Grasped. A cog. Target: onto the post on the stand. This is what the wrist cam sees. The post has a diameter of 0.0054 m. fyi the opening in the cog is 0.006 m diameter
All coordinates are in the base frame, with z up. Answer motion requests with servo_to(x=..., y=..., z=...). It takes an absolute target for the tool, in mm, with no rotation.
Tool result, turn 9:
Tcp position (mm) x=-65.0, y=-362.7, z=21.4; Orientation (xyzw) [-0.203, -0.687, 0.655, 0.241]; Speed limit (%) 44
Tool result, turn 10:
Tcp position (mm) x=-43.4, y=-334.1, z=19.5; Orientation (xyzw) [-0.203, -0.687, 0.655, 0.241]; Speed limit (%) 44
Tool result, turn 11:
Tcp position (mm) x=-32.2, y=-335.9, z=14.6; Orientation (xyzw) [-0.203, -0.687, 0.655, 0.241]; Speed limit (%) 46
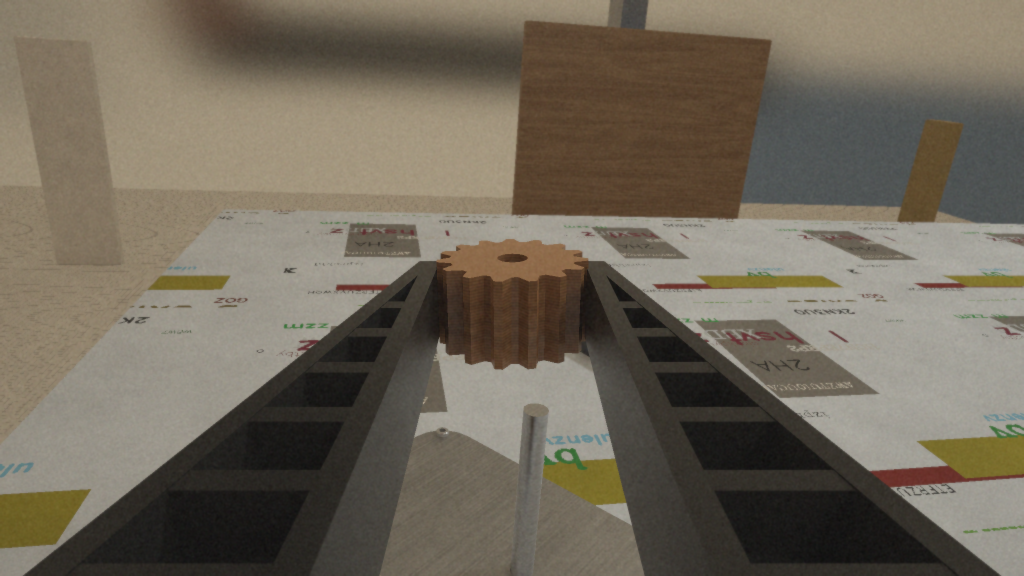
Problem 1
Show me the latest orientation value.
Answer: [-0.203, -0.687, 0.655, 0.241]
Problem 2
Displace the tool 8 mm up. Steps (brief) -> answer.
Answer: Now at x=-32.2, y=-335.9, z=14.6
Move by x=0.0, y=0.0, z=8.0
x: -32.2 + 0.0 = -32.2
y: -335.9 + 0.0 = -335.9
z: 14.6 + 8.0 = 22.6
=> servo_to(x=-32.2, y=-335.9, z=22.6)
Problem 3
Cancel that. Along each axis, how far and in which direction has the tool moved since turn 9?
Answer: x=32.8, y=26.8, z=-6.8
